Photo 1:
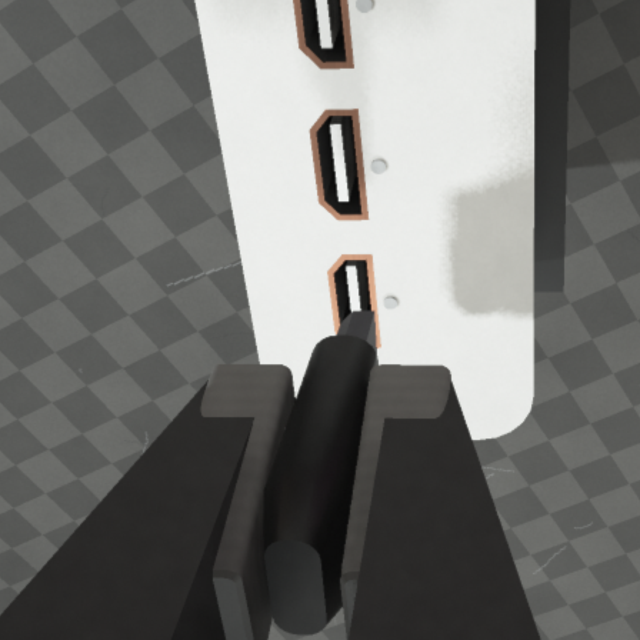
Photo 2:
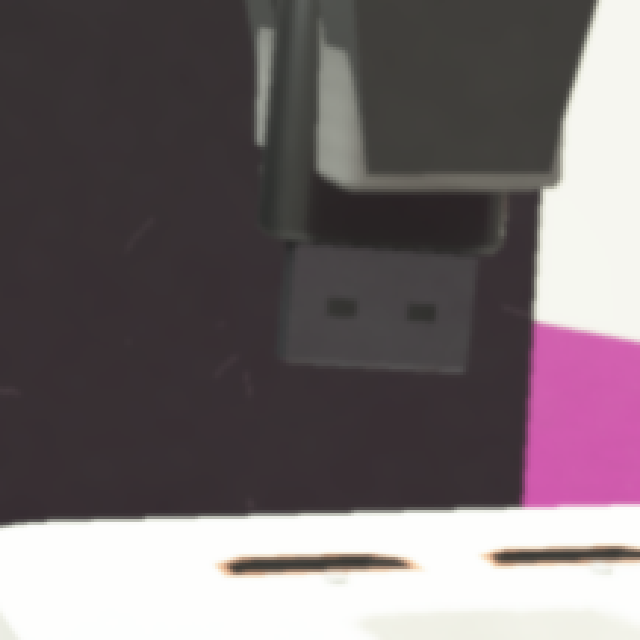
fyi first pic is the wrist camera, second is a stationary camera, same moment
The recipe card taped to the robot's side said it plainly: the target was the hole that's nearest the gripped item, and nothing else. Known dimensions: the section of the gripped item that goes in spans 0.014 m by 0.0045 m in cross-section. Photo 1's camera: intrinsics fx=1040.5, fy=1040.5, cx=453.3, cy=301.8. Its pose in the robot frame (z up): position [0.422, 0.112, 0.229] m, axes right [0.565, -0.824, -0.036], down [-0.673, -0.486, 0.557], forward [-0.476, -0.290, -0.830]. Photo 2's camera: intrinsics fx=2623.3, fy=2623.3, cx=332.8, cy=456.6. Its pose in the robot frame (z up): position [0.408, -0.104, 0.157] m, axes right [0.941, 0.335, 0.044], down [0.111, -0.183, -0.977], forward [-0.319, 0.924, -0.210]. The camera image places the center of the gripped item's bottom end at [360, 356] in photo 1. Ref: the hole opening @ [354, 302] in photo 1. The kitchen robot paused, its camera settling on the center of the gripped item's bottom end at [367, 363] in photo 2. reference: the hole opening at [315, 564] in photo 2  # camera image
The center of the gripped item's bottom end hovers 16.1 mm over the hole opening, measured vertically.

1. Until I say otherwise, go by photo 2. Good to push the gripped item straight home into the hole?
Not yet. Tilt the gripped item's rear end 3 degrees left and 3 degrees towards the camera, pivoting on its leading end. Shift the gripped item 3 mm left and 2 mm away from the camera. Then guide it straight in.
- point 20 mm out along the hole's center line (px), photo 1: [335, 390]
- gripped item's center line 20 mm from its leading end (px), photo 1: [333, 454]
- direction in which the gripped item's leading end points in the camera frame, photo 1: [0.07, -0.50, 0.86]
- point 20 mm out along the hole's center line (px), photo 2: [326, 306]
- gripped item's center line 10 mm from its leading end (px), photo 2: [380, 229]
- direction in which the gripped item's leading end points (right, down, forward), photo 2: [-0.09, 0.98, 0.16]
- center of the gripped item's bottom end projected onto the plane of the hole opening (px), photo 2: [357, 572]
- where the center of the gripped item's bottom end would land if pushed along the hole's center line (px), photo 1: [372, 287]
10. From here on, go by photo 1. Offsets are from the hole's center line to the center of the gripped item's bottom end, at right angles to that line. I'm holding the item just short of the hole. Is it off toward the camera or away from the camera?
It's off toward the camera.
